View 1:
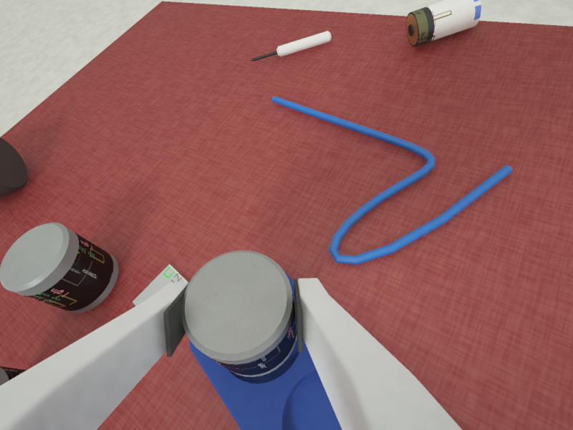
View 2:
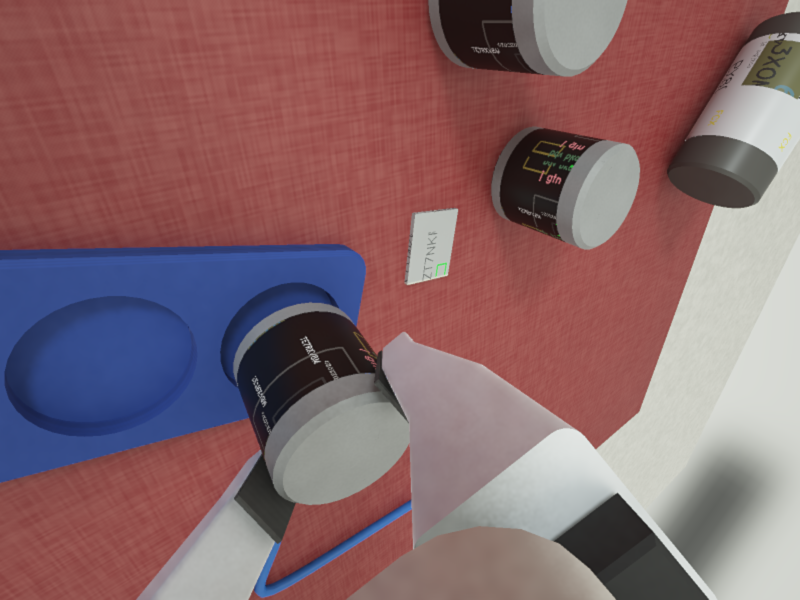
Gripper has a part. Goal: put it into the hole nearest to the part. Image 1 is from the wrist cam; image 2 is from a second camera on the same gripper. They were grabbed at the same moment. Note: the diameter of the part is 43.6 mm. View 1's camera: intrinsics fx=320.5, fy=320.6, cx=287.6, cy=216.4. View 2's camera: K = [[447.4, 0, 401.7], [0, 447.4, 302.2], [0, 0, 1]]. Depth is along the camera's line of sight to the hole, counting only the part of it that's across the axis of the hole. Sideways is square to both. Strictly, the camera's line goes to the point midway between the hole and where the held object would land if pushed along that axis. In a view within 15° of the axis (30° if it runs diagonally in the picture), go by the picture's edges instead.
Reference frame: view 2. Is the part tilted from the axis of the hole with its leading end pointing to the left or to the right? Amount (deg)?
9° right
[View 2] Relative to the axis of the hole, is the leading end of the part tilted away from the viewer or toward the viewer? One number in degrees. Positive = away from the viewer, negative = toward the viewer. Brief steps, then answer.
Leading end at (296,351)
30 mm back along its center line: (329,412)
If it were straight, that would be at (339,400)
The difference has a component of 2.8 px away from the viewer
At about 2.14 px/mm, that's 2.8 / 2.14 = 1.3 mm
Its tail end leans asin(1.3 / 30) = 2° that way, so its leading end points toward the viewer
Final answer: -2
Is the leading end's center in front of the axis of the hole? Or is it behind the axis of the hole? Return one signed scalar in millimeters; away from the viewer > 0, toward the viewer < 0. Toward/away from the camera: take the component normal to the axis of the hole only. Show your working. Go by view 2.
View 2: leading end at (296,351), hole at (286,341)
View 1: leading end at (255,329), hole at (259,334)
Let g be the gap along the axis, d the offset away from view 2's camera, and s the offset to the right in view 2
s ≈ 0.4 mm
In view 2 it looks 5.2 mm out along the axis: 0.64 g + 0.77 d = 5.2
In view 1 it looks -0.4 mm across the axis (down is positive): -0.91 d + 0.42 s = -0.4
Solving: g = 7.4 mm, d = 0.6 mm
Final answer: 0.6
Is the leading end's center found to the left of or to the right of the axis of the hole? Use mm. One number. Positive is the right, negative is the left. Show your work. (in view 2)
Leading end at (296,351), hole at (286,341)
Gap along the axis ≈ 7.3 mm
Pushed straight in, it lands at (287,341)
Its miss has a component of 1.0 px to the right
Scale that way ≈ 2.86 px/mm
Offset = 1.0 / 2.86 = 0.3 mm
Final answer: 0.3
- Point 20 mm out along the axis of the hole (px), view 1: (247,325)
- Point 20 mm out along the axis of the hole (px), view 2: (311,370)
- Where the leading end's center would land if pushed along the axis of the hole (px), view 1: (259,332)
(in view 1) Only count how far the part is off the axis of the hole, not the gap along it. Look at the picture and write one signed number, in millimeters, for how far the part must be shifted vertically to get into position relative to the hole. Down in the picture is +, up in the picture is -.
+0.7 mm
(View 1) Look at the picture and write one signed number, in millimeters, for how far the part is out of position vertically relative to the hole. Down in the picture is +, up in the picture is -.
-0.7 mm
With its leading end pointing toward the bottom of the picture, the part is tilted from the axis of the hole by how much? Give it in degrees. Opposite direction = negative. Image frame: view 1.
1
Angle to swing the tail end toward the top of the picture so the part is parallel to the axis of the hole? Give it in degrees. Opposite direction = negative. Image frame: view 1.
-1
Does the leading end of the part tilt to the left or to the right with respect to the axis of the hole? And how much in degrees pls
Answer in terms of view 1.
9° left
